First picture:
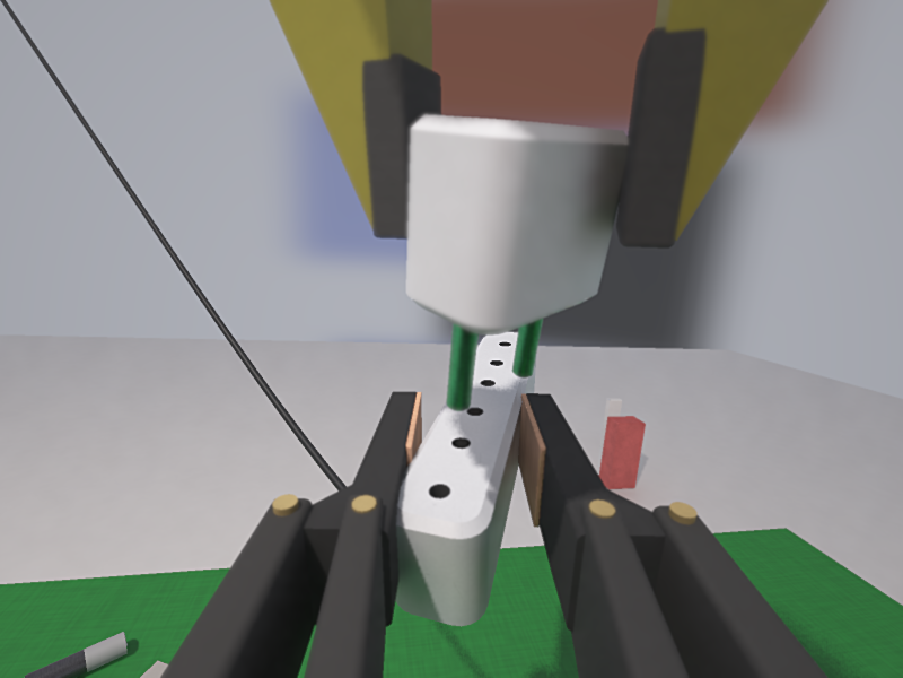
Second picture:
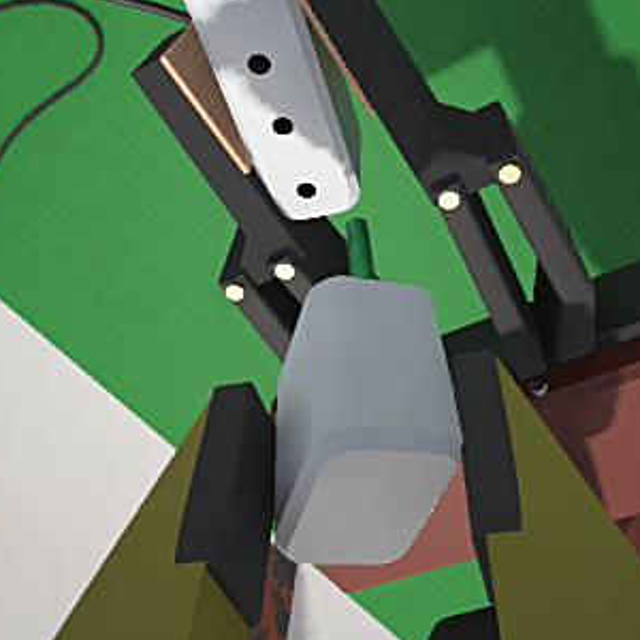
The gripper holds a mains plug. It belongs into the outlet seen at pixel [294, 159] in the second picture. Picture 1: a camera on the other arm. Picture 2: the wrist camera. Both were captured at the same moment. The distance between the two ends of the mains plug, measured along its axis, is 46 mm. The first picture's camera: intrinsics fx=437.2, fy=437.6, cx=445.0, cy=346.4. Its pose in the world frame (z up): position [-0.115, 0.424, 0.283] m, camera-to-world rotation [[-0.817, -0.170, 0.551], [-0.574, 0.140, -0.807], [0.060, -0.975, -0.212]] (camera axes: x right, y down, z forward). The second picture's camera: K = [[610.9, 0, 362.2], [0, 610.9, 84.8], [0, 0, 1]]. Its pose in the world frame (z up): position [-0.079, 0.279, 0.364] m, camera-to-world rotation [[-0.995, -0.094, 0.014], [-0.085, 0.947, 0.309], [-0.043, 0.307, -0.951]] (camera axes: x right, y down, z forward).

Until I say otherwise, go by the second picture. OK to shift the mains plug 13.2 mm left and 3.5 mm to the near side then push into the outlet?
No. Tilt the mains plug's tail end 7 degrees left, pivoting on its leading end. Turn it 30 degrees counterclockwise, as seen from its tail end. Then make that move, and guide it straight in.
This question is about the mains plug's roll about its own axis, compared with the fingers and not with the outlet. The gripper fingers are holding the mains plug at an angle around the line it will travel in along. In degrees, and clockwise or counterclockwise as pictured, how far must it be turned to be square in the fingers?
29 degrees, counterclockwise
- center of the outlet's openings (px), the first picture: [451, 465]
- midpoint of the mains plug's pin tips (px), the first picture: [492, 388]
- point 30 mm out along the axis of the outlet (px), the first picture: [449, 351]
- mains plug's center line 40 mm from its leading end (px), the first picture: [522, 170]
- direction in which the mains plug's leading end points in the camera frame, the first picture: [-0.07, 0.89, 0.46]
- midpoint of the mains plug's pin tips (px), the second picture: [343, 258]
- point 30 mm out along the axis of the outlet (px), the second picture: [277, 250]
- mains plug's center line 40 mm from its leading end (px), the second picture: [363, 463]
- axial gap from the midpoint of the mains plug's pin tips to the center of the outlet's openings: 26.6 mm
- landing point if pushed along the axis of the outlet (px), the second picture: [348, 177]
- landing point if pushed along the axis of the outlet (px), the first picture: [489, 496]
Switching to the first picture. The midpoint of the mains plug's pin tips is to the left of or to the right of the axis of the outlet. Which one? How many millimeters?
right, 8.8 mm
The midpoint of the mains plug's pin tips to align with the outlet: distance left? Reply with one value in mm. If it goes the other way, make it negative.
+8.8
